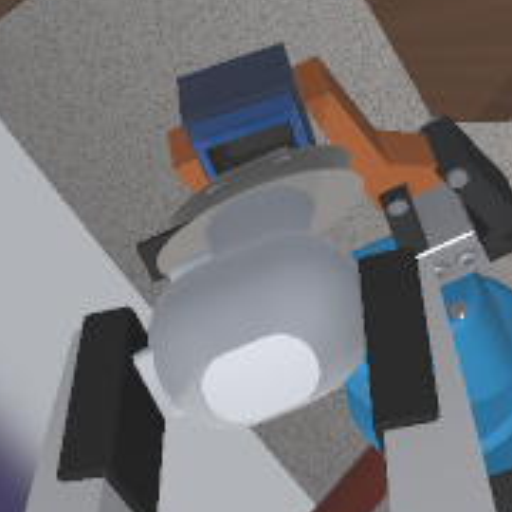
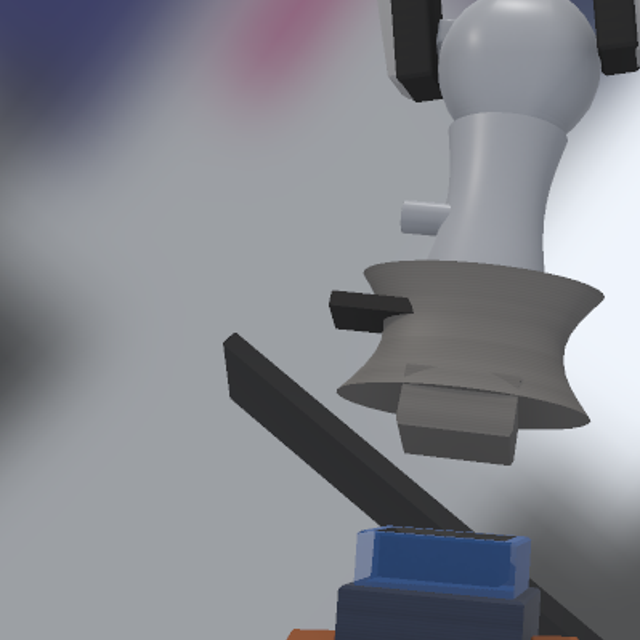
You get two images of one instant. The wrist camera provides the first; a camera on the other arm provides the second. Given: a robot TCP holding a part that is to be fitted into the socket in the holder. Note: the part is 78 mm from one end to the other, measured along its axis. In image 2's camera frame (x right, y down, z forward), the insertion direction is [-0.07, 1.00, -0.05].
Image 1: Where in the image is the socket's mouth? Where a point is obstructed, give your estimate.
(255, 157)

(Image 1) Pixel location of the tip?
(258, 186)

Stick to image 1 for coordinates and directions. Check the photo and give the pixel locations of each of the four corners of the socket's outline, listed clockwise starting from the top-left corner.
(208, 150), (286, 124), (301, 164), (225, 189)

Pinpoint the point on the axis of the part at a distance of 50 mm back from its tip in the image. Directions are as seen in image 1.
(259, 280)

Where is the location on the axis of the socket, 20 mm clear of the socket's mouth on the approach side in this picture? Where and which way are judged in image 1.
(269, 224)

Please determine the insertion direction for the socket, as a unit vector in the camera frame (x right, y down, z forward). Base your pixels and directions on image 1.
[-0.14, -0.68, 0.72]

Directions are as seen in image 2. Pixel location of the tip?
(455, 445)

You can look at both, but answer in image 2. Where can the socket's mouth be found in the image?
(447, 533)

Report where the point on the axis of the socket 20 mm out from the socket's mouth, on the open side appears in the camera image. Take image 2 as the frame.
(457, 377)

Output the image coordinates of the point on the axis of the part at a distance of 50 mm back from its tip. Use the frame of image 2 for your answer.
(506, 144)

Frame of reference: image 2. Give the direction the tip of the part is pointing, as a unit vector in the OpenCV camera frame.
[-0.16, 0.88, -0.44]

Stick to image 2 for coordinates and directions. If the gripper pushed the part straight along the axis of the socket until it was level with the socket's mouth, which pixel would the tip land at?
(449, 532)

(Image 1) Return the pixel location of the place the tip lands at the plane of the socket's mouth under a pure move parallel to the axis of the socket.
(251, 149)

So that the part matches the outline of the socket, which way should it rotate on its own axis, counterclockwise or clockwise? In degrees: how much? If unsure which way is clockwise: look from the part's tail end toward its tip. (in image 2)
clockwise, 5°

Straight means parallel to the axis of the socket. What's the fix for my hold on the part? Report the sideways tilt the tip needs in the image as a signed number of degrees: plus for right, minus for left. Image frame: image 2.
5°

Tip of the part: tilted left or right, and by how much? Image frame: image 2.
Left by 5°

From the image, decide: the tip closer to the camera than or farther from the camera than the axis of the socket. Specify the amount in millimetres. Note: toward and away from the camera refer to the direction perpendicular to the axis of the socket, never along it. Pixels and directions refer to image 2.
farther, 2.0 mm

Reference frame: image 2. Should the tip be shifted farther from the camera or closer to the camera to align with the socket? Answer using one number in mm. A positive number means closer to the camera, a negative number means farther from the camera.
2.0

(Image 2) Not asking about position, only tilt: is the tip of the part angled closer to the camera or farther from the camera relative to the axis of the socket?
closer

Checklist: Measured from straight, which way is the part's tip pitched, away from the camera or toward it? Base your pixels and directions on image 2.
The tip is pitched 23° toward the camera.

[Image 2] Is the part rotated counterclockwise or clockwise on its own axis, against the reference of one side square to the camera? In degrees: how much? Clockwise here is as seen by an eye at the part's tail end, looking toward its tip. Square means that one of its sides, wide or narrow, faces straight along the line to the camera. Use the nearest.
clockwise, 7°

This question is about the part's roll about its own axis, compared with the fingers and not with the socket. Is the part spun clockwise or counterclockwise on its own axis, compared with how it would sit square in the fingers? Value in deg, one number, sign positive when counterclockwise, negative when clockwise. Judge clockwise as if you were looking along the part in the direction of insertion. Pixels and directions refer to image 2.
9
